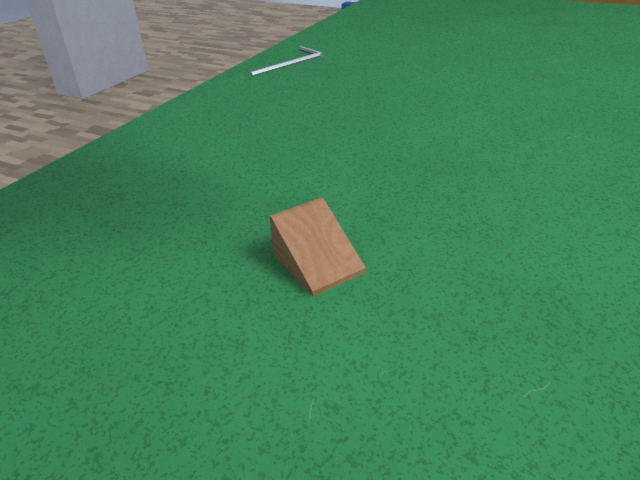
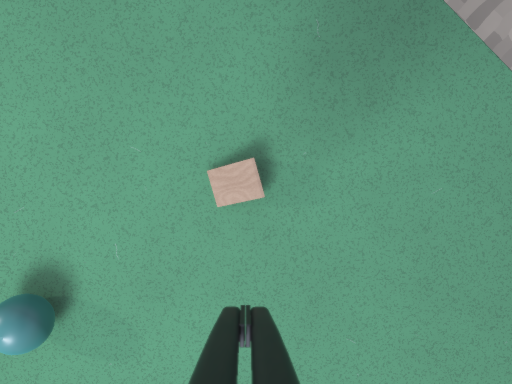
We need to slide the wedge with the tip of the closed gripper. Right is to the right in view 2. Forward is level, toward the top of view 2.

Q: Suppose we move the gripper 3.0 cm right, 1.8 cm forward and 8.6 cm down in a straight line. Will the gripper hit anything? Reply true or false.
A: false
